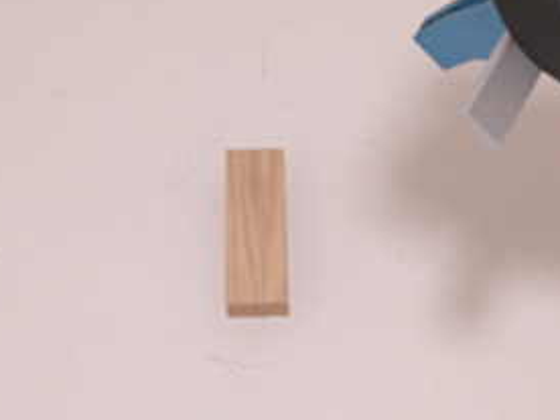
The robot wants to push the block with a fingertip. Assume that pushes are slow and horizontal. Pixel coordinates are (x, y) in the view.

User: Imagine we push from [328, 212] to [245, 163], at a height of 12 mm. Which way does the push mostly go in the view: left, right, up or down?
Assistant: left

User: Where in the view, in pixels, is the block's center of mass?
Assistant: [256, 231]

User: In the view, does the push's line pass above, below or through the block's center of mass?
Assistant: Above it

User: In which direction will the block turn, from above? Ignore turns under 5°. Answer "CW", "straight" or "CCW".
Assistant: CCW
